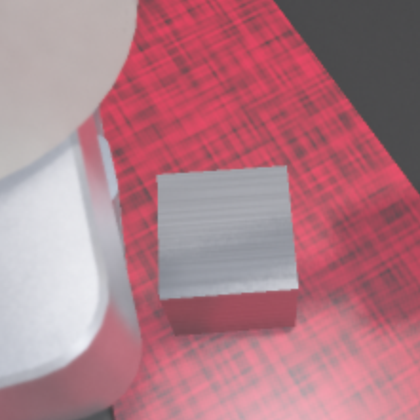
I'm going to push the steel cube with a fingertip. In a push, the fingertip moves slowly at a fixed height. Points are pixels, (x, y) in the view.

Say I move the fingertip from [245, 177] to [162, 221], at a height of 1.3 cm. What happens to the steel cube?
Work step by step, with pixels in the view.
In the view, it goes mostly left.
The center of mass is at [229, 253]. Projected to the push's height, it's at [230, 262].
The push's line passes above the center of mass.
Pushing left, above the center of mass, turns it counterclockwise.
Answer: It slides, and turns counterclockwise by about 20° (seen from above).
